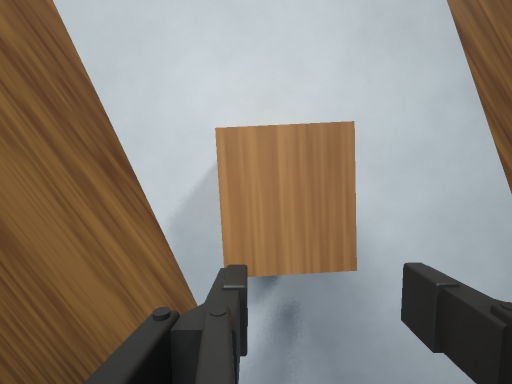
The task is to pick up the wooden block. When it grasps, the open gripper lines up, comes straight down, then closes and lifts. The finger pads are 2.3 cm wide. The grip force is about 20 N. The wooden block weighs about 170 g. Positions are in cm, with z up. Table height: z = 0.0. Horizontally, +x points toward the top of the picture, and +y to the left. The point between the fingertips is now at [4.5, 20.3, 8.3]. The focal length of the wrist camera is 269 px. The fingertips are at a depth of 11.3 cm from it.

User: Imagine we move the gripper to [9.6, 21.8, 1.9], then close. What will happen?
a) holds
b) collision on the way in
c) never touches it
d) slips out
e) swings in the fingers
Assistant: a

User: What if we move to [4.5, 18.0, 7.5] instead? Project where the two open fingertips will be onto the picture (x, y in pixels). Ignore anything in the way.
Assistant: [300, 284] and [441, 282]
